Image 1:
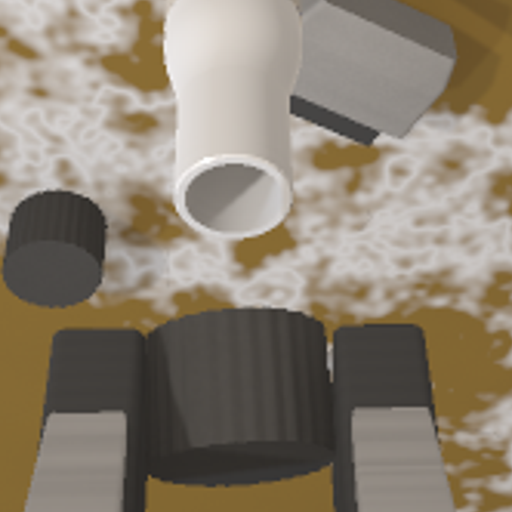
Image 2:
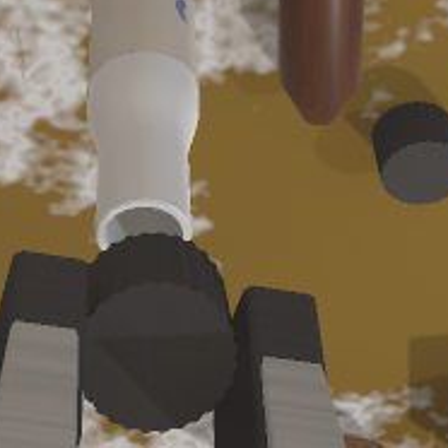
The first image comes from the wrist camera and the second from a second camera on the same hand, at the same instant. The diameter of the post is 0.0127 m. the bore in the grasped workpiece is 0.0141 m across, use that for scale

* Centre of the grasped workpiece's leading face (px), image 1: (234, 336)
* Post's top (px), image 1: (233, 199)
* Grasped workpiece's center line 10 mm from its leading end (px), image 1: (240, 443)
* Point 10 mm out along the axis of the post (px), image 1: (233, 274)
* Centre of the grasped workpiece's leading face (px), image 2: (151, 302)
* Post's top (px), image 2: (143, 235)
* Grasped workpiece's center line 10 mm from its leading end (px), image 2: (155, 348)
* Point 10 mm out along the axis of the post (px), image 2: (143, 297)
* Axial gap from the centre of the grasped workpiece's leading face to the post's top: 14 mm
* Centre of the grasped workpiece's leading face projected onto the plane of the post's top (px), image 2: (150, 212)
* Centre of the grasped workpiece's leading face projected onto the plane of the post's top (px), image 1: (234, 227)
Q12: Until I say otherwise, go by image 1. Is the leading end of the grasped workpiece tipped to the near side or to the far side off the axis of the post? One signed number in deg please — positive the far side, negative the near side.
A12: -22
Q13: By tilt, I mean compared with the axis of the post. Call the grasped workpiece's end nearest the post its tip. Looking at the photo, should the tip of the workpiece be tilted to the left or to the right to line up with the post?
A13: To the right.
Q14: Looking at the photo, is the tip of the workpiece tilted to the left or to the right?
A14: To the left.
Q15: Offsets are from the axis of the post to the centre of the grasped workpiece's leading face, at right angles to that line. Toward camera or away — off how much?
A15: 4 mm away from the camera.
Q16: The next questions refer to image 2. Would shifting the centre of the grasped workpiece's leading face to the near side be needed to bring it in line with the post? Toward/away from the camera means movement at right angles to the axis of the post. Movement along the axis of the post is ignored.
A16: No
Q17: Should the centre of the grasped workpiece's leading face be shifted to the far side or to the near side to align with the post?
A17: Far side
